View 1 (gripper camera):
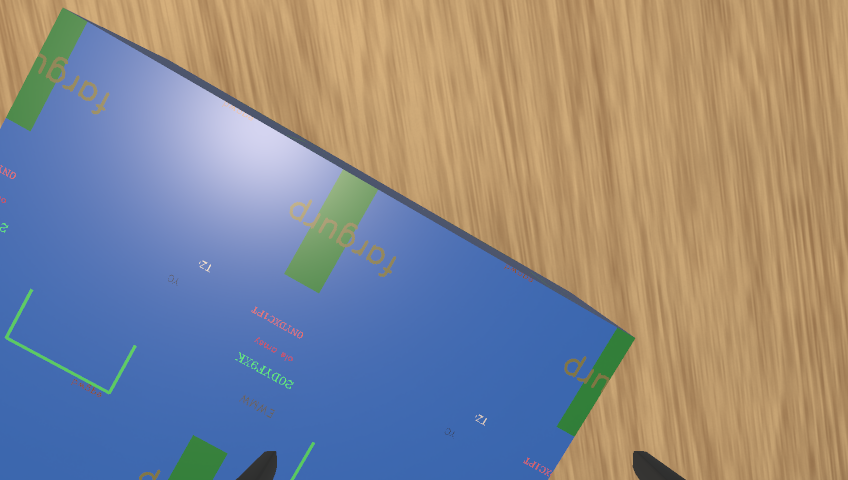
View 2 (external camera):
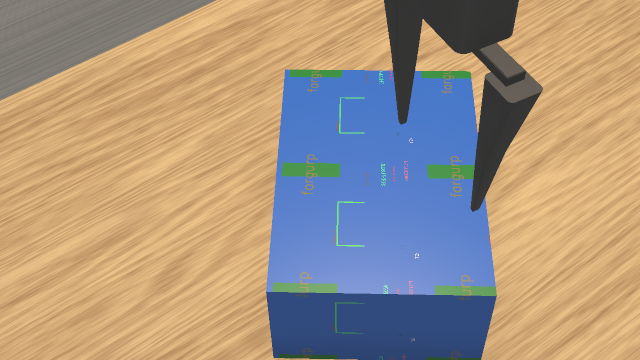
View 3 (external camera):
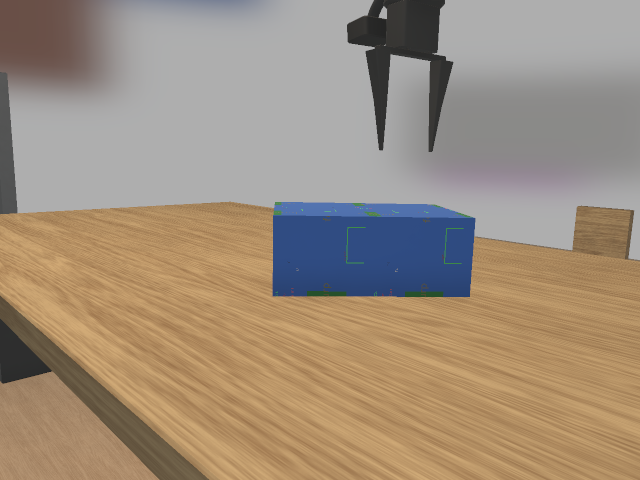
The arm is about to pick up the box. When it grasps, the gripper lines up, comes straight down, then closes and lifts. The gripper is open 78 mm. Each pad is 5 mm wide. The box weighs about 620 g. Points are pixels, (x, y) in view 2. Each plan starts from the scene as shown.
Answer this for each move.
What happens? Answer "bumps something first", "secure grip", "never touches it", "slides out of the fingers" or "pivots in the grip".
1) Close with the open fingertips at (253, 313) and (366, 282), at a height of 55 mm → bumps something first
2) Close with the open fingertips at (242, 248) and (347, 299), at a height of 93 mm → never touches it
